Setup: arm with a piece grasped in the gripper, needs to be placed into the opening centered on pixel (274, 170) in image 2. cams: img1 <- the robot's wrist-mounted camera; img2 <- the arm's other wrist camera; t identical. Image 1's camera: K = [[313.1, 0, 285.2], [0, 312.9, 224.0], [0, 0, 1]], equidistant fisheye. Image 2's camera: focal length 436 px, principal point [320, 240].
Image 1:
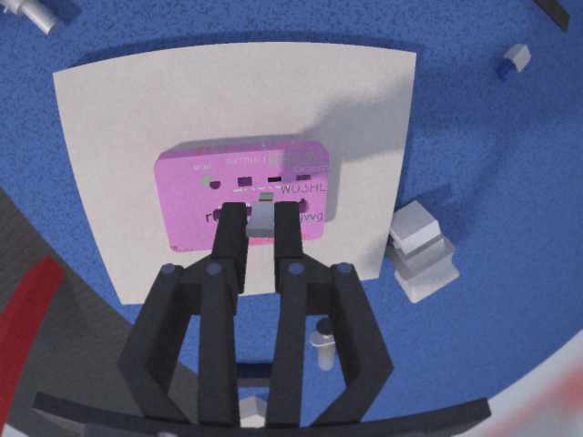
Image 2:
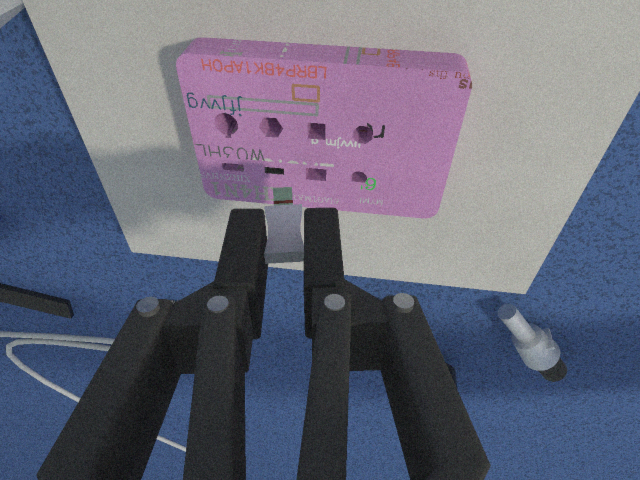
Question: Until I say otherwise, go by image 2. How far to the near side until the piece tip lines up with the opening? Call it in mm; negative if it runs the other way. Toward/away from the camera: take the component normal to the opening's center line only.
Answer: -3.3
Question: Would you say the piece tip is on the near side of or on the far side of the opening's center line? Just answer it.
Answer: near side
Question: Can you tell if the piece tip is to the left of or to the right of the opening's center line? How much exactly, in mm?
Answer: right, 4.8 mm
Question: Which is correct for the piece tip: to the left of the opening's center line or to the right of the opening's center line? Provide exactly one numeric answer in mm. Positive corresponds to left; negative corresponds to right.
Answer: -4.8
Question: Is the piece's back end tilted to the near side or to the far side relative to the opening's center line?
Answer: near side
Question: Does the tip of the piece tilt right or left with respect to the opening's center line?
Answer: left
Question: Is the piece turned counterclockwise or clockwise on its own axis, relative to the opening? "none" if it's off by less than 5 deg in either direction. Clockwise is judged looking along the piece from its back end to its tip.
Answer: none
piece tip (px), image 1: [267, 193]
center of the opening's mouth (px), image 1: [274, 179]
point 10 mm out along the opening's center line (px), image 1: [277, 187]
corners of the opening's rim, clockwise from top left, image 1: [268, 177], [281, 176], [281, 181], [268, 182]
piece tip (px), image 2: [282, 189]
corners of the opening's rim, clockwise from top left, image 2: [264, 167], [283, 168], [283, 174], [265, 172]
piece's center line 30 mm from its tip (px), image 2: [285, 251]
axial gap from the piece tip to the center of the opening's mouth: 12.2 mm
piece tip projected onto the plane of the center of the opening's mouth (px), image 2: [289, 168]
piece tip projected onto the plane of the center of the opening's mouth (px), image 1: [264, 183]
